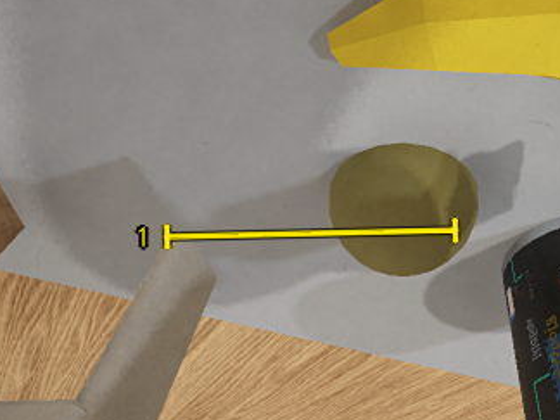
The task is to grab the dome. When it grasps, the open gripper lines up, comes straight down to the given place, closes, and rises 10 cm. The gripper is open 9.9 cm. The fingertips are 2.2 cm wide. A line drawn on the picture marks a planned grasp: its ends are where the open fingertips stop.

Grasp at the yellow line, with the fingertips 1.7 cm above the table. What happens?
A finger hits the dome on the way in.
